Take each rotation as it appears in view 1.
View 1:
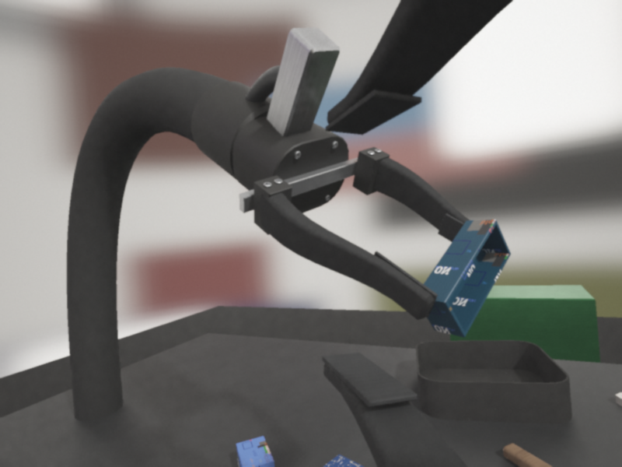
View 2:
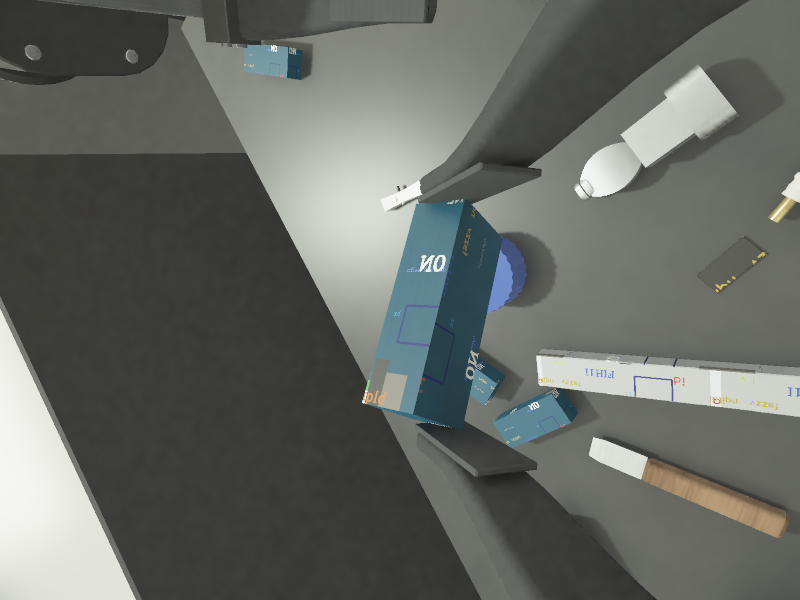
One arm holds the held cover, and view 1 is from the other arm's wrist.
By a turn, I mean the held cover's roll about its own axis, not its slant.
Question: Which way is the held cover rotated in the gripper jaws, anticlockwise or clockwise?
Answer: anticlockwise
